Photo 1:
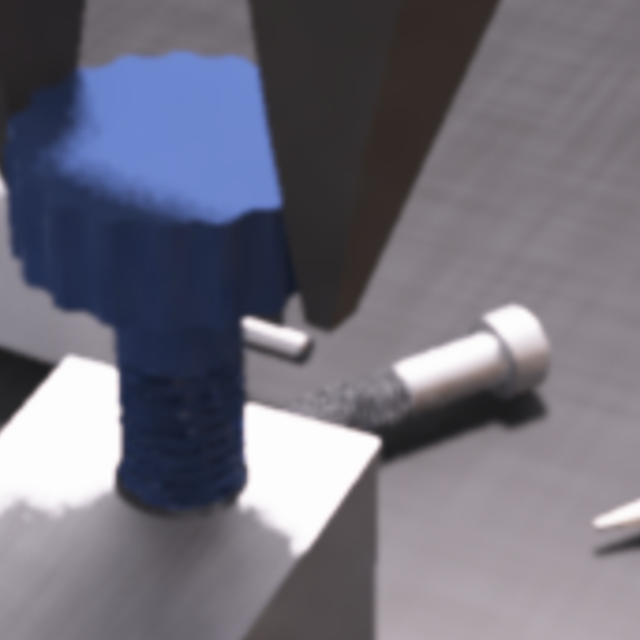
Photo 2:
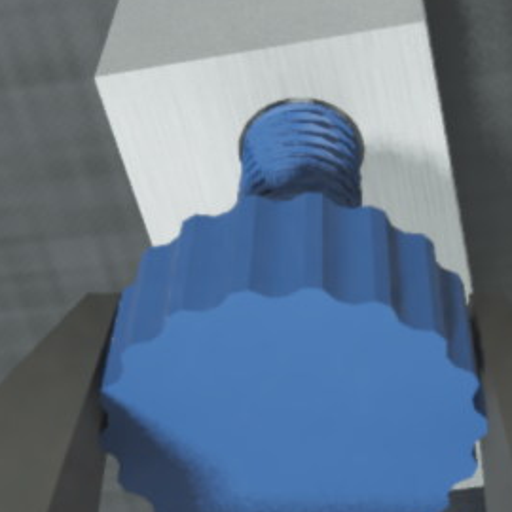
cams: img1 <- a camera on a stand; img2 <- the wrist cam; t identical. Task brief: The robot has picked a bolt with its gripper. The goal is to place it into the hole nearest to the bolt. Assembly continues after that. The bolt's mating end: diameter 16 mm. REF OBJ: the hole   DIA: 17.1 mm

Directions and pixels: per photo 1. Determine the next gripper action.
It's lined up and straight, so slide it straight in.
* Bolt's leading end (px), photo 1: [183, 472]
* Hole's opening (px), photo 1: [181, 475]
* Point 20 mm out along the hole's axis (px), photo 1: [177, 341]
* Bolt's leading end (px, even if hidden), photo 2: [301, 148]
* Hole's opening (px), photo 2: [301, 150]
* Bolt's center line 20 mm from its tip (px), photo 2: [298, 246]
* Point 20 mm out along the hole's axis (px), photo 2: [298, 248]
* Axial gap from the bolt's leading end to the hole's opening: 0.02 cm
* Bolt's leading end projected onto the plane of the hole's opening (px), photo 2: [301, 147]
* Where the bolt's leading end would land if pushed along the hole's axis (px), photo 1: [183, 473]
